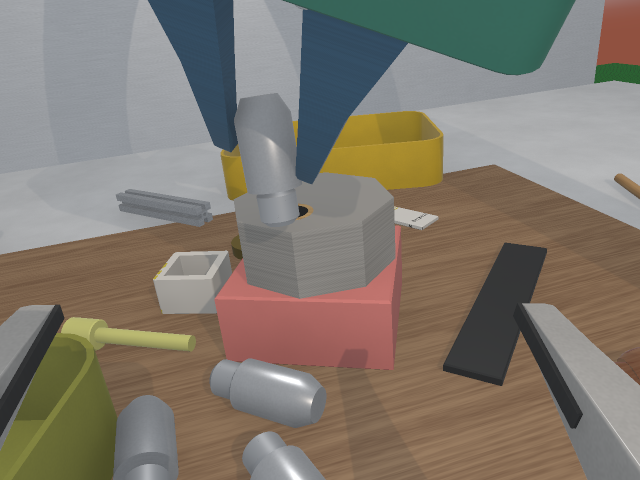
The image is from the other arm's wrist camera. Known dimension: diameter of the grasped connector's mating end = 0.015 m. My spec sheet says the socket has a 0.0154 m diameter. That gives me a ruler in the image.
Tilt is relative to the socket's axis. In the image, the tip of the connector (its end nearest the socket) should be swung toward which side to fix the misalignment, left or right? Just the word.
left

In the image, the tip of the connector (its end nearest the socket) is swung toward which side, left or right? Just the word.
right

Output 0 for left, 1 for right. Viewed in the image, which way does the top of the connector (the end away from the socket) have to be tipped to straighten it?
1

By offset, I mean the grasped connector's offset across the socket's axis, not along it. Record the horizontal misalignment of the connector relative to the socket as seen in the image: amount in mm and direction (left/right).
4 mm left

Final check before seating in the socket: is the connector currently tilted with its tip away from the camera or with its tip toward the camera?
It is tilted with its tip 8° toward the camera.

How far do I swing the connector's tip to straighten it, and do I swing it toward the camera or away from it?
8°, away from the camera

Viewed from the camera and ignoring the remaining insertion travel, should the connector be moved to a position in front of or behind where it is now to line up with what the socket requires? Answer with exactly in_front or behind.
behind
